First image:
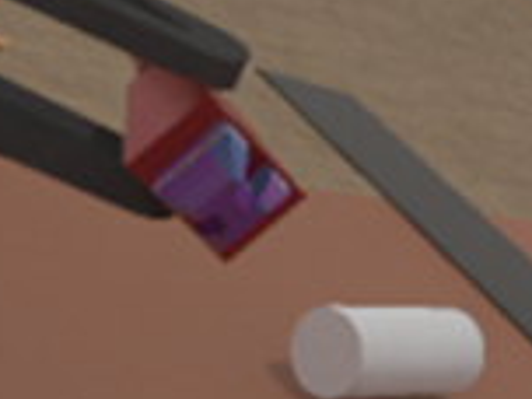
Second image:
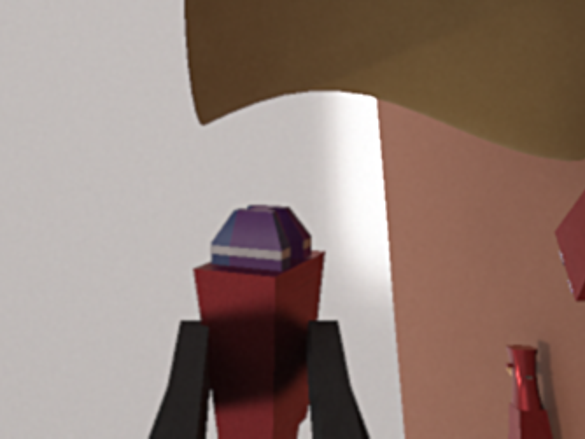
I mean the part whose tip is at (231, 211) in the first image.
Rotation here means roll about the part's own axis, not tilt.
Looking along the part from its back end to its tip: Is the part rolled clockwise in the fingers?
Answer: No
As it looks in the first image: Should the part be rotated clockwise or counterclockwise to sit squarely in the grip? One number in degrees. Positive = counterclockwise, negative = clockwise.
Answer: 26
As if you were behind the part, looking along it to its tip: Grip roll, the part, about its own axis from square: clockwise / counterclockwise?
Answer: Counterclockwise
